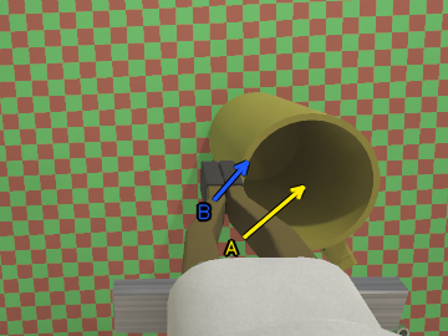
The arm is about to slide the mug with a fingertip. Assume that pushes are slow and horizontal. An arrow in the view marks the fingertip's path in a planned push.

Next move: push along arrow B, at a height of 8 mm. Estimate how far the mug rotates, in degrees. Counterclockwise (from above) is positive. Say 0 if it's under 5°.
0
